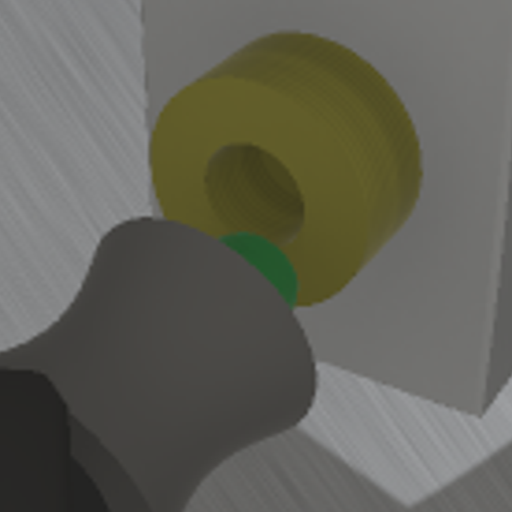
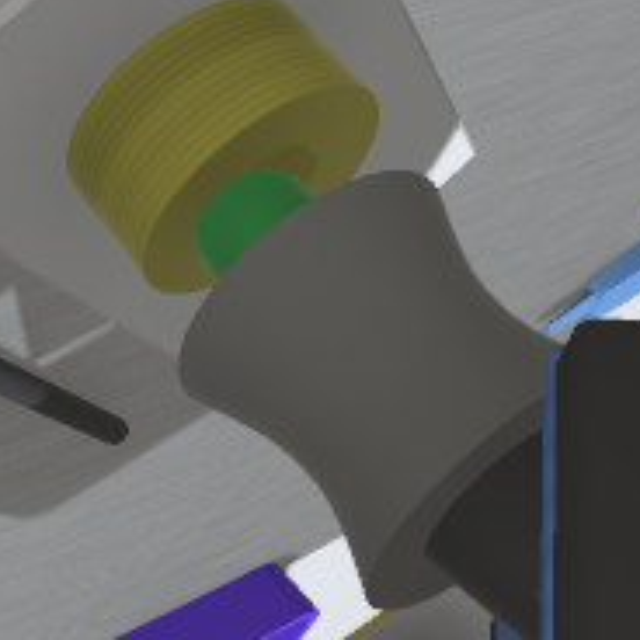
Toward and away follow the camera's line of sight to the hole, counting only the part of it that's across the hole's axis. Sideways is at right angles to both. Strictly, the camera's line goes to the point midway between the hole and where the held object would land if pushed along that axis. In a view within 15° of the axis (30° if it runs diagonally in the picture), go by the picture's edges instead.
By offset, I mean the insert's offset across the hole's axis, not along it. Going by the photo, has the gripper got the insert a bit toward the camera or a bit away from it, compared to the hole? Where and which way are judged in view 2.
A bit toward the camera, 4.2 mm.
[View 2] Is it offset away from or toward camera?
Toward
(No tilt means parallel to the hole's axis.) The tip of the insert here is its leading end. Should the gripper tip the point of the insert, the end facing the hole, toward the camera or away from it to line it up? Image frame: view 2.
Toward the camera
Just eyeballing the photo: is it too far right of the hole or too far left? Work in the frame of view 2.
It's too far left.
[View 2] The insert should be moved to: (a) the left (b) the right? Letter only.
b
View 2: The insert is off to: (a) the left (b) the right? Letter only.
a
